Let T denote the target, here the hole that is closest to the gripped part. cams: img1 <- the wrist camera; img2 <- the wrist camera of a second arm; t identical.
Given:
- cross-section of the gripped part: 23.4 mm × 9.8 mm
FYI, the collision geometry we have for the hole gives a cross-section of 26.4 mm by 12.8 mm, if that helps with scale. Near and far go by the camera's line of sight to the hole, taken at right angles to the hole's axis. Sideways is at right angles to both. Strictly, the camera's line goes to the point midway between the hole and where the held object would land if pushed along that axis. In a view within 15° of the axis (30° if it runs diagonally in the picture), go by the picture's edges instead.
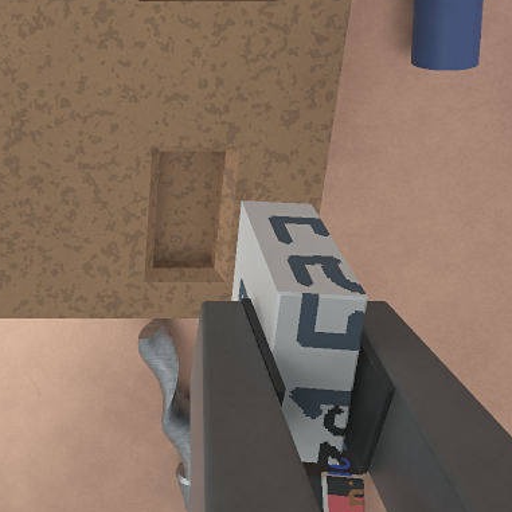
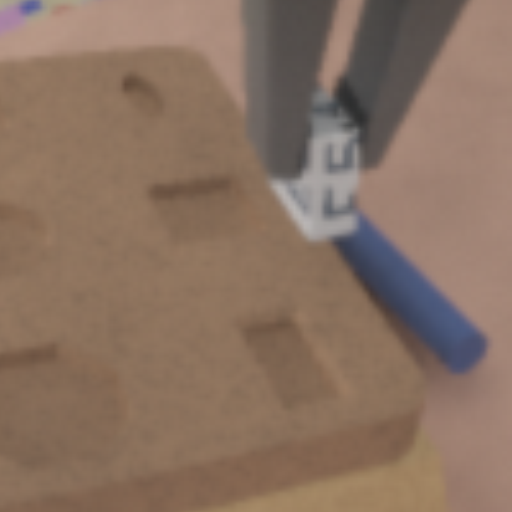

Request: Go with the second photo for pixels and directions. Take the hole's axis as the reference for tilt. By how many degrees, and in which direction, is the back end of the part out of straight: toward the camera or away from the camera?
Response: 2°, toward the camera
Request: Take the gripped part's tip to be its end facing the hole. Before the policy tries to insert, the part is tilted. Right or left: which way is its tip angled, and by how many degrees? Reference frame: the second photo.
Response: Right, 7 degrees
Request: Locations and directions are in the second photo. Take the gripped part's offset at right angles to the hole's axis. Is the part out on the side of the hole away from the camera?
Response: Yes
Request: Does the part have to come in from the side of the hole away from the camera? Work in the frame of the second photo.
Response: Yes
